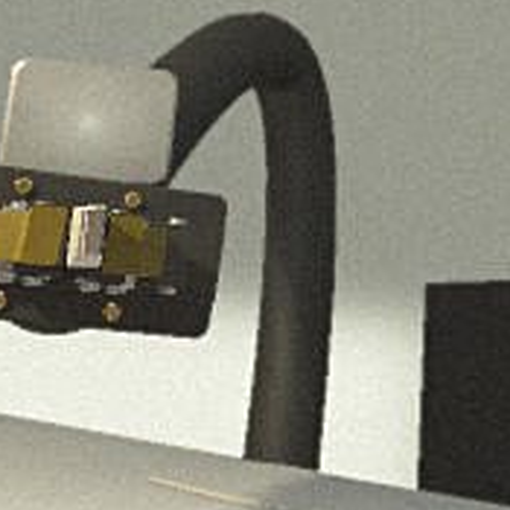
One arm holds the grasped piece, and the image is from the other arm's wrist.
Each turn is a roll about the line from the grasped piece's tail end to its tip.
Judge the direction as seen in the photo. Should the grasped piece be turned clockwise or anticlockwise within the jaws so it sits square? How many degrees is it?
clockwise, 5°
